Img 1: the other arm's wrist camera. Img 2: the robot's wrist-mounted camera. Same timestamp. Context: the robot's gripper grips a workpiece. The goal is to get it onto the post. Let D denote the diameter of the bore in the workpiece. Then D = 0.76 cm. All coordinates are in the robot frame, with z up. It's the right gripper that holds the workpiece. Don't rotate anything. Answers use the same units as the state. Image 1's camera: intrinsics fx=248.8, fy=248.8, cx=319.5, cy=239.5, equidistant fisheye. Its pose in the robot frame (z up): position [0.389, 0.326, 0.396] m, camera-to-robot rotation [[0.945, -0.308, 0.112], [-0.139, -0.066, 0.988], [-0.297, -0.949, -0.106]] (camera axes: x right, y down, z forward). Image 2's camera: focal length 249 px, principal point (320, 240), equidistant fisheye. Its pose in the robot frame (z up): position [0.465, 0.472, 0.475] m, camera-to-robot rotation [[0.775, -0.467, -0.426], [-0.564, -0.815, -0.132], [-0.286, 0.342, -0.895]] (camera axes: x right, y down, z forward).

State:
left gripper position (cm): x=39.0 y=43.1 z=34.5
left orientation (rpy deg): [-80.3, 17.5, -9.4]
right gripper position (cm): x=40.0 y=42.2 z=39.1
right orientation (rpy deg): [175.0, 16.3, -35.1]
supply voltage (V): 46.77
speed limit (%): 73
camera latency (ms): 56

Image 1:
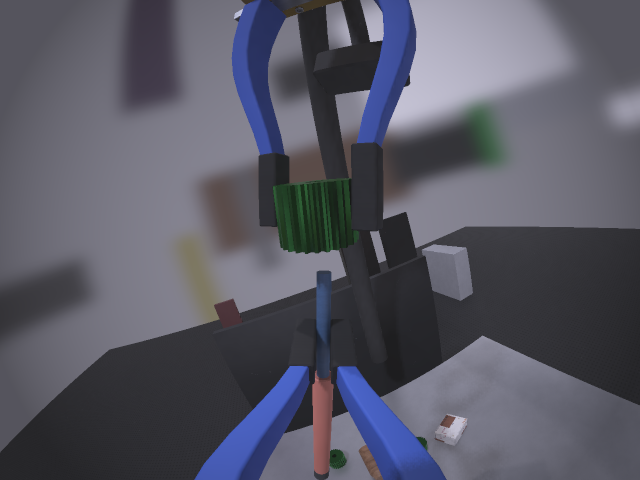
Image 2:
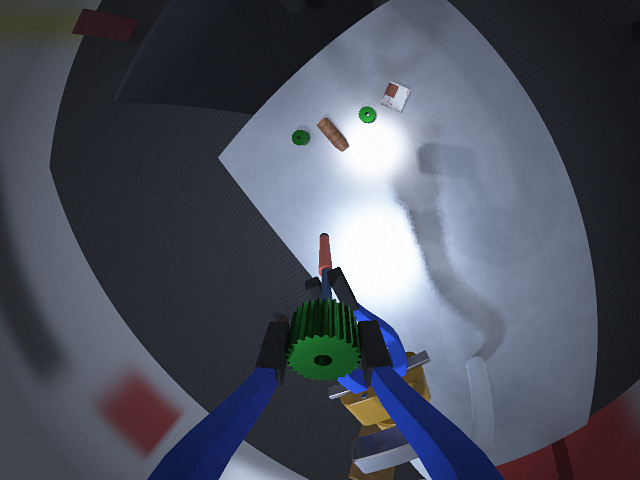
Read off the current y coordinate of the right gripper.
42.2
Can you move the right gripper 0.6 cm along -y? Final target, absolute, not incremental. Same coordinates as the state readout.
x=40.0 y=41.6 z=39.1
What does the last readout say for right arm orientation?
[175.0, 16.3, -35.1]
